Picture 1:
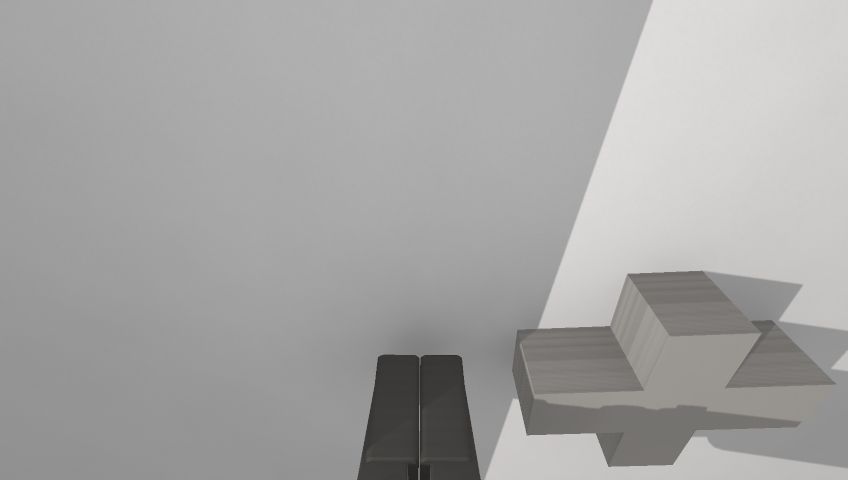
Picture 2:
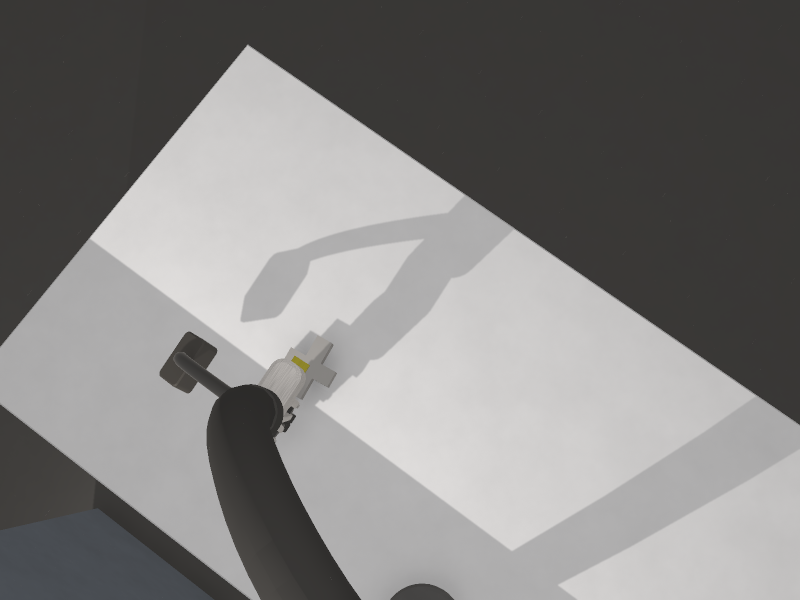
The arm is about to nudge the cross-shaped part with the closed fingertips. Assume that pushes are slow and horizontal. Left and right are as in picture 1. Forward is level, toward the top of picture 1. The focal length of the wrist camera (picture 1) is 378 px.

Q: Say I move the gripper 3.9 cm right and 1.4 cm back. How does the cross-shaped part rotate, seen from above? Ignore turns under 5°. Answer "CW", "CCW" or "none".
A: CCW

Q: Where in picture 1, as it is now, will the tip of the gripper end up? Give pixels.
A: [548, 410]

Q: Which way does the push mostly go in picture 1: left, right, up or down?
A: right
